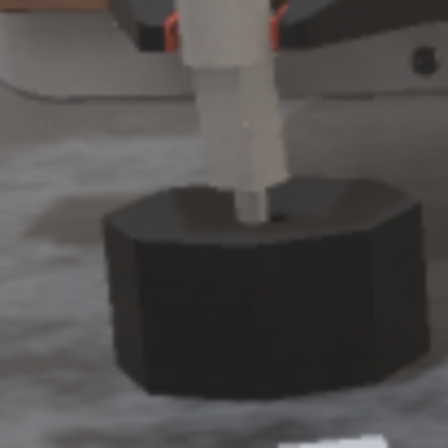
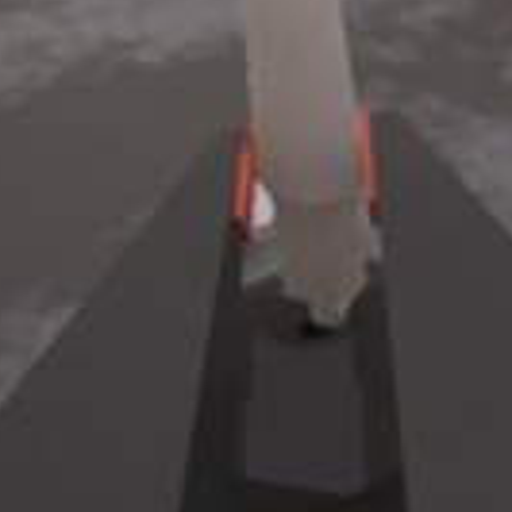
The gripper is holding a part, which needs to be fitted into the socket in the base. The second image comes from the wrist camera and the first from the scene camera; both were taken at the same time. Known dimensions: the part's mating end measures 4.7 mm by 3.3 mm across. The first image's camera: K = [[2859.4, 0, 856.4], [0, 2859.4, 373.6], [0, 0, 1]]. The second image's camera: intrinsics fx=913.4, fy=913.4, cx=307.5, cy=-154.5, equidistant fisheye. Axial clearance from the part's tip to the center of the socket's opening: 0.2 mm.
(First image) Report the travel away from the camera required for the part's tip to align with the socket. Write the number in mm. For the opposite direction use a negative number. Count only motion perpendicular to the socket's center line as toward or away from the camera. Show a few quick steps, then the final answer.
The first image: leading end at (253, 219), socket at (268, 218)
The second image: leading end at (329, 317), socket at (316, 327)
Let g be the gap along the axis, d the offset away from the first image's camera, and s the offset to the right in the first image
s ≈ -2.0 mm
In the first image it looks 0.0 mm out along the axis: 0.97 g + 0.22 d = 0.0
In the second image it looks 1.0 mm out along the axis: 0.73 g - 0.68 d - 0.03 s = 1.0
Solving: g = 0.3 mm, d = -1.1 mm
=> 1.1

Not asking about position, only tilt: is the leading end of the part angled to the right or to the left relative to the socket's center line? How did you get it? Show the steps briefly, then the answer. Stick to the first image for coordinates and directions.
Leading end at (253, 219)
20 mm back along its center line: (233, 79)
If it were straight, that would be at (242, 78)
The difference has a component of 8.7 px to the left
At about 7.45 px/mm, that's 8.7 / 7.45 = 1.2 mm
Its back end leans asin(1.2 / 20) = 3° that way, so its leading end points to the right
=> right

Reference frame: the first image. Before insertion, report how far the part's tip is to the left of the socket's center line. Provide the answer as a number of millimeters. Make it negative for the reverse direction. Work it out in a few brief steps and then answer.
Leading end at (253, 219), socket at (268, 218)
Gap along the axis ≈ 0.2 mm
Pushed straight in, it lands at (254, 221)
Its miss has a component of 14.7 px to the left
Scale that way ≈ 7.31 px/mm
Offset = 14.7 / 7.31 = 2.0 mm
=> 2.0
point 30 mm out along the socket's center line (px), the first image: (251, 5)
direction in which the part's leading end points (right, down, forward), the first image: [0.07, 0.94, 0.33]
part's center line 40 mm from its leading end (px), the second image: (296, 50)
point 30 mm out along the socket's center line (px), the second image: (277, 143)
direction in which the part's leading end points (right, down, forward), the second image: [0.11, 0.98, 0.18]
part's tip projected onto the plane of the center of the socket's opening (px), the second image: (329, 318)

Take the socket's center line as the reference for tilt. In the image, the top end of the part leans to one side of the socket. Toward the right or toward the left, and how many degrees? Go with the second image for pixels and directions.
Toward the right, 3°
